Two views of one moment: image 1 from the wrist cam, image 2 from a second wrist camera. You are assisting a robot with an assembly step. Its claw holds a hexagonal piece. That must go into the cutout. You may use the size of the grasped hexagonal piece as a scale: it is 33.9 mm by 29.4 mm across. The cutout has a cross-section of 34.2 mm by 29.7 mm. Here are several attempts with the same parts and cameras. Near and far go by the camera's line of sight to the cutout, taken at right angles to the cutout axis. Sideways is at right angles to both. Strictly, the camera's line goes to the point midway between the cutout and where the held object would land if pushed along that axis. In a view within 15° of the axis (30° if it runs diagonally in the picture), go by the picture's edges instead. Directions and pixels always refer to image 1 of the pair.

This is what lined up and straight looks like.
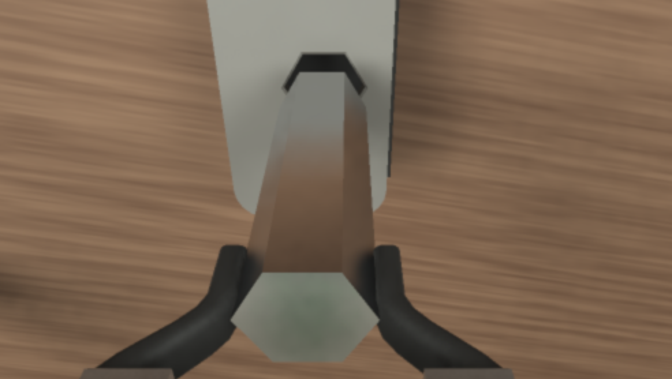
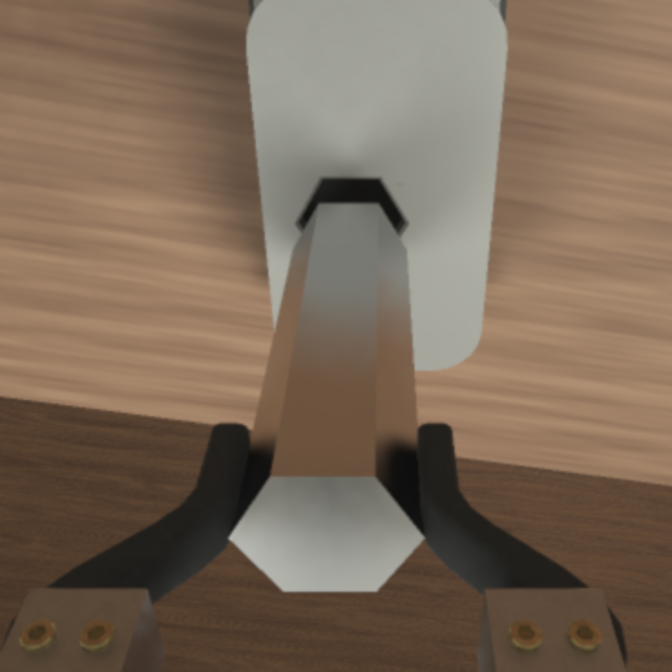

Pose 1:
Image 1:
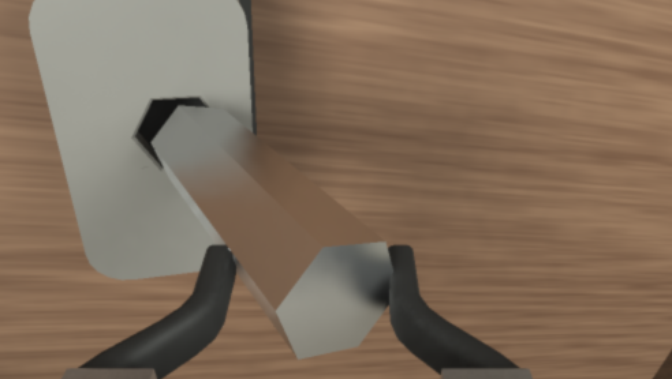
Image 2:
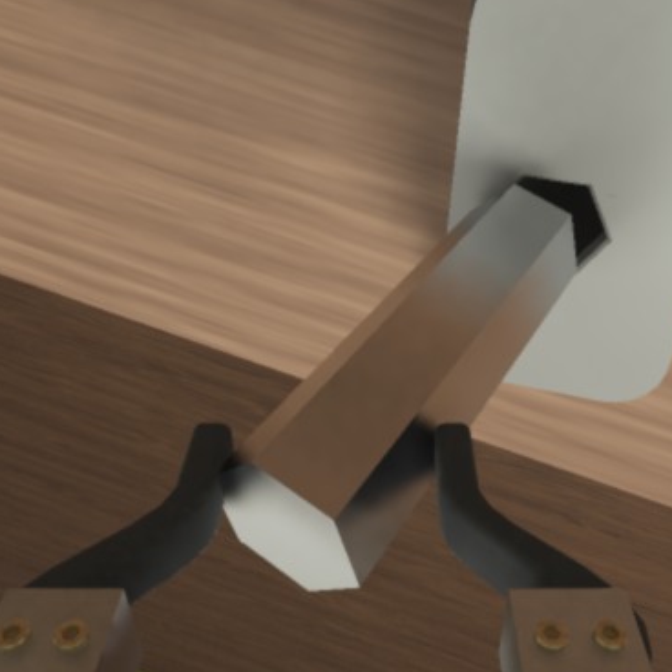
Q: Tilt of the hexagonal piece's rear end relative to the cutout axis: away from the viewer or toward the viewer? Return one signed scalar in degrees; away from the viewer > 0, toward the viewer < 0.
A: -6
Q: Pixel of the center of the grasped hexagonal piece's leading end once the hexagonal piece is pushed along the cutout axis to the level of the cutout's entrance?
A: [196, 134]
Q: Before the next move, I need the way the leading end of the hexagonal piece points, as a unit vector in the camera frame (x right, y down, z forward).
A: [-0.52, -0.38, 0.76]
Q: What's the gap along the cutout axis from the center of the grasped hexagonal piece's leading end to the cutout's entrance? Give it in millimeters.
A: 8.9 mm

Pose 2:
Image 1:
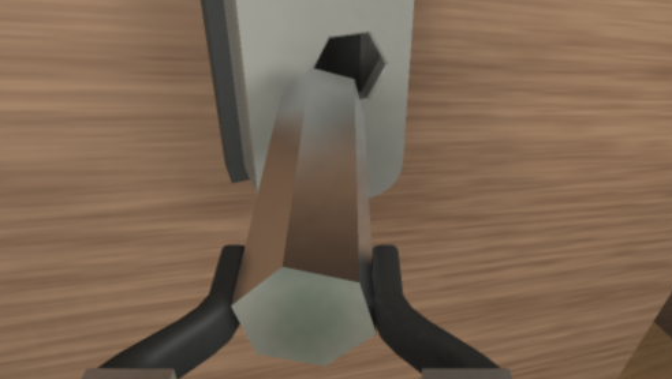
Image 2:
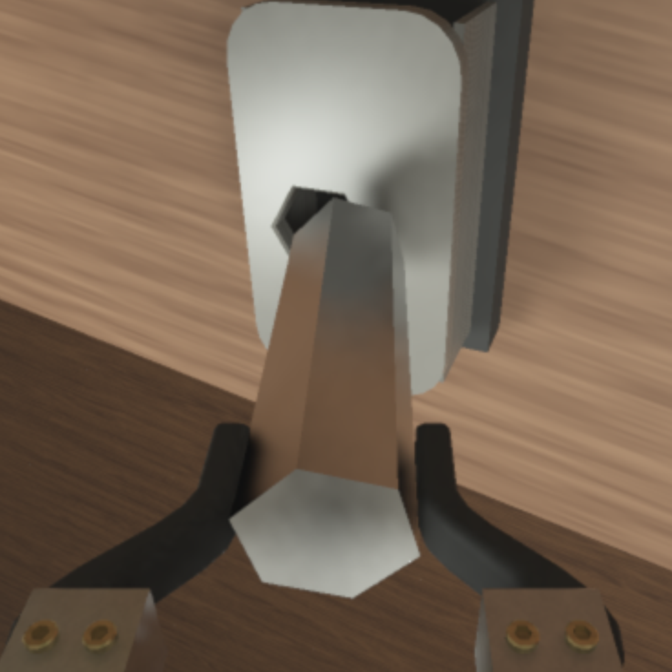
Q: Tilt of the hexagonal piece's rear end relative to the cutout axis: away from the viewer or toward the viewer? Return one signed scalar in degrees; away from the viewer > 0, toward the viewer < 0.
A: -13
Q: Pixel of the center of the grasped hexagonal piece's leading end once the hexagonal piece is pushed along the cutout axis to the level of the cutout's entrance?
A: [309, 89]
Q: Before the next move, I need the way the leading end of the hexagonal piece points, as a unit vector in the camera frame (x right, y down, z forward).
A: [0.00, -0.56, 0.83]
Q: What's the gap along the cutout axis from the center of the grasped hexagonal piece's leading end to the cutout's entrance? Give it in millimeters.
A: 17.2 mm

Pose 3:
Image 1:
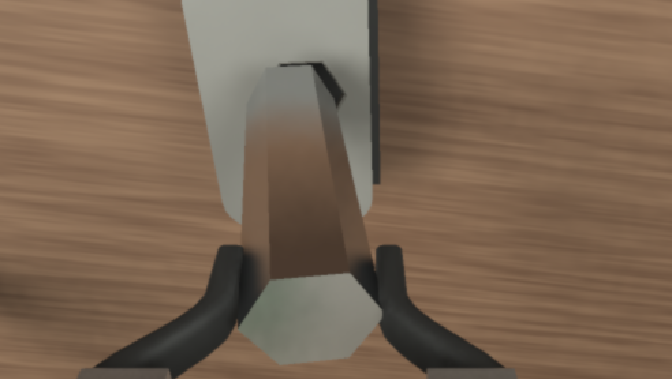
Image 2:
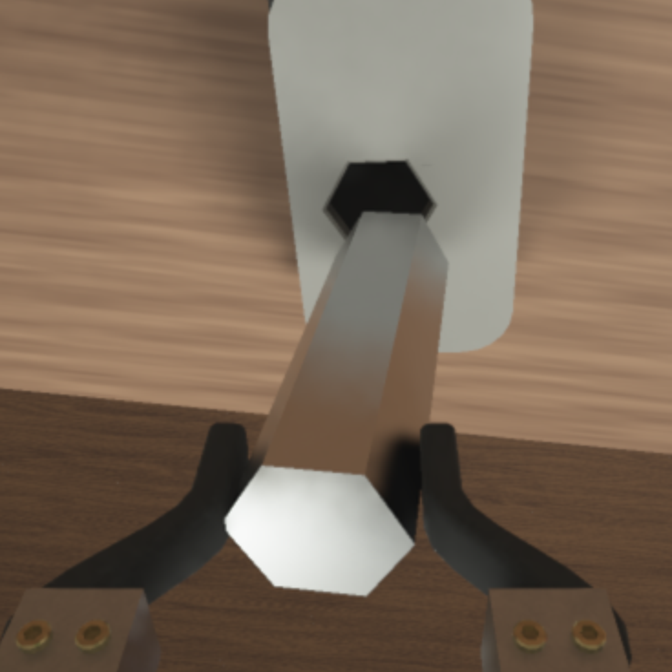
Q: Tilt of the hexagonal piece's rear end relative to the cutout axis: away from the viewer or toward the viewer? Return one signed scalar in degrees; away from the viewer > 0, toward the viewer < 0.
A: 2
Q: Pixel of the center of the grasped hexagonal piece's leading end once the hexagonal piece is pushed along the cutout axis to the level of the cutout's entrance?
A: [294, 81]
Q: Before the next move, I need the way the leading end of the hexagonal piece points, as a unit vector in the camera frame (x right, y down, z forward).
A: [-0.13, -0.58, 0.80]
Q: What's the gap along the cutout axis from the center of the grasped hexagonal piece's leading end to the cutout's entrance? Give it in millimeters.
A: 20.4 mm

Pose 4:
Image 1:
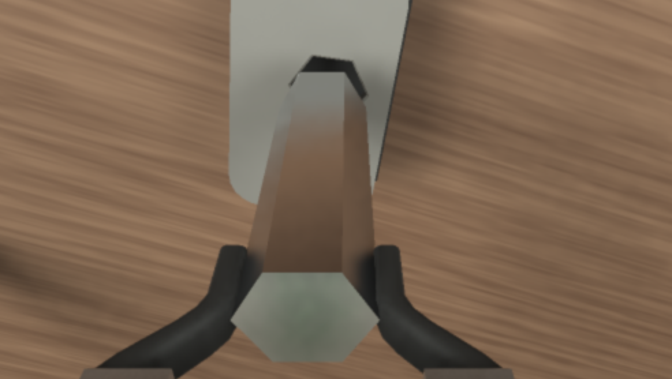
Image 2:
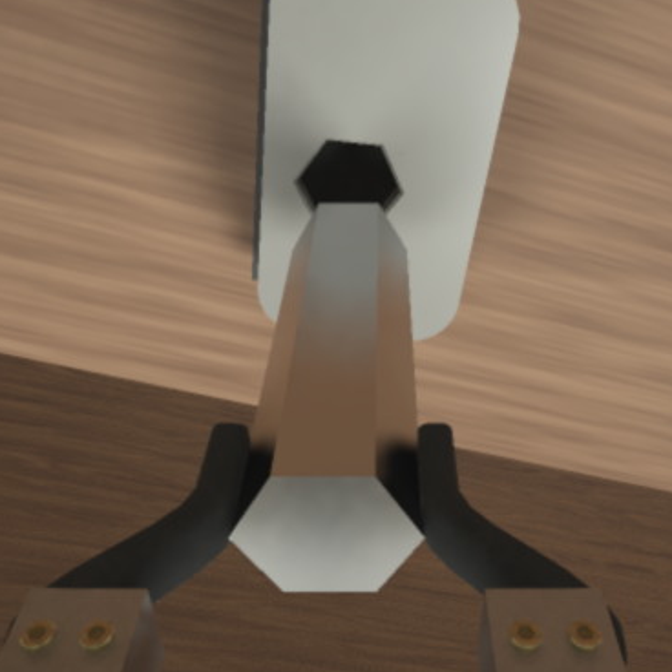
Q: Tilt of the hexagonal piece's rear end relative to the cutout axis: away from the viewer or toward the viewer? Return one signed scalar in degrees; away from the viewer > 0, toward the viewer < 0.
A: -1
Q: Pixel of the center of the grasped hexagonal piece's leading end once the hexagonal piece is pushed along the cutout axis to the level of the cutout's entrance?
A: [329, 76]
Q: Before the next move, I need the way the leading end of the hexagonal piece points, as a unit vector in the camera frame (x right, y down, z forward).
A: [0.00, -0.56, 0.83]
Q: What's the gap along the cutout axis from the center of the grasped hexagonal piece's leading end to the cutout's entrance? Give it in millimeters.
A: 30.5 mm
